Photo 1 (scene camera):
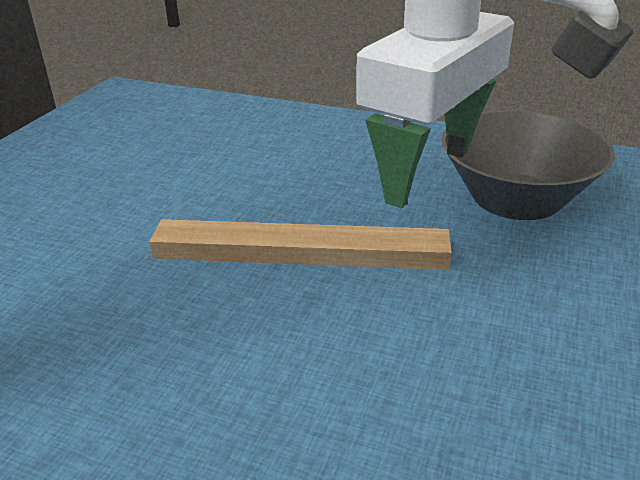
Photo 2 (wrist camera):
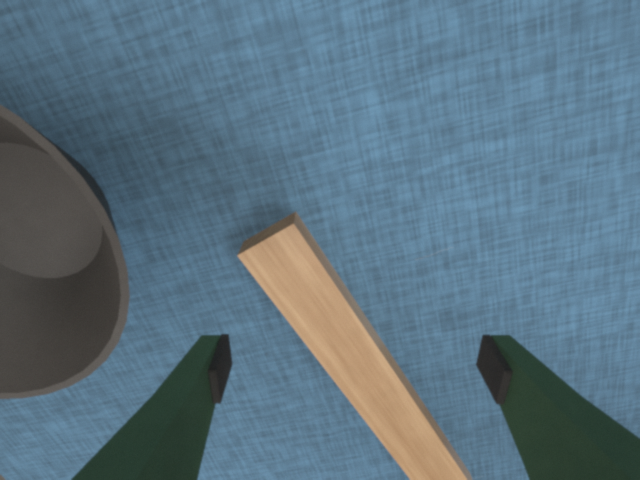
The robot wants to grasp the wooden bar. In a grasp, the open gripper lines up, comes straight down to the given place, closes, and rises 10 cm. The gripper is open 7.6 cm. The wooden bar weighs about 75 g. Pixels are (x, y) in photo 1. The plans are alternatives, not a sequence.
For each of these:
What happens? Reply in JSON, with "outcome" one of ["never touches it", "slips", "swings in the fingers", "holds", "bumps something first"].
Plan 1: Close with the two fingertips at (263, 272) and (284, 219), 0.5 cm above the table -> {"outcome": "holds"}
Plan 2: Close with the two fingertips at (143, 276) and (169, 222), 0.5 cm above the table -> {"outcome": "holds"}
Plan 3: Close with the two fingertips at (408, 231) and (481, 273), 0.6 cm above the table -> {"outcome": "slips"}
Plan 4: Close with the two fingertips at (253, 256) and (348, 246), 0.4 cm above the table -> {"outcome": "bumps something first"}
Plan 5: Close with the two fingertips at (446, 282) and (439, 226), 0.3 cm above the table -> {"outcome": "holds"}
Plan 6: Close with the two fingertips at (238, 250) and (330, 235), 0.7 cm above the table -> {"outcome": "bumps something first"}
